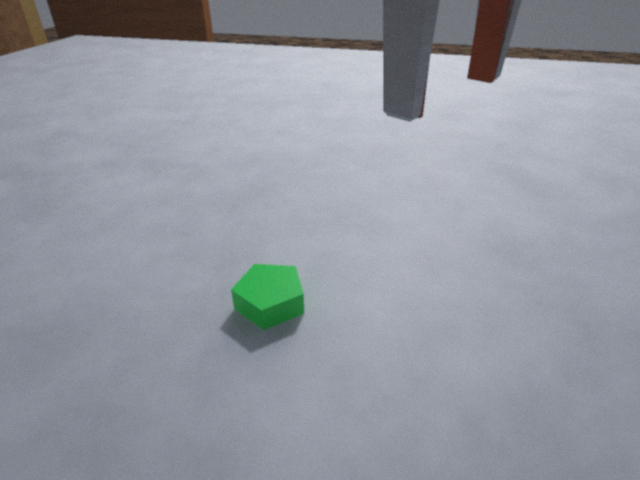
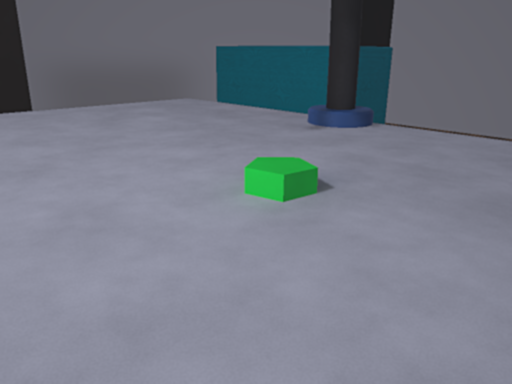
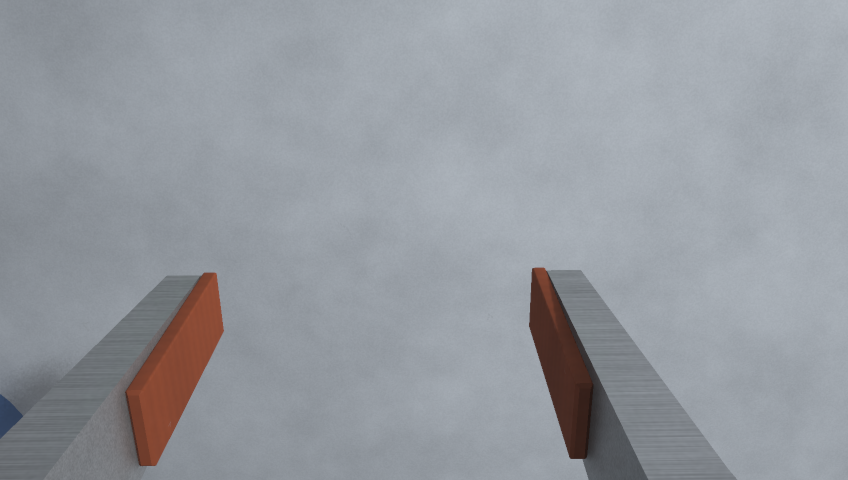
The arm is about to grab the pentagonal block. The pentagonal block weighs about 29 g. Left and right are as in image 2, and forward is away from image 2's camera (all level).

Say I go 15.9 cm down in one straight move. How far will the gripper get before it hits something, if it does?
All the way
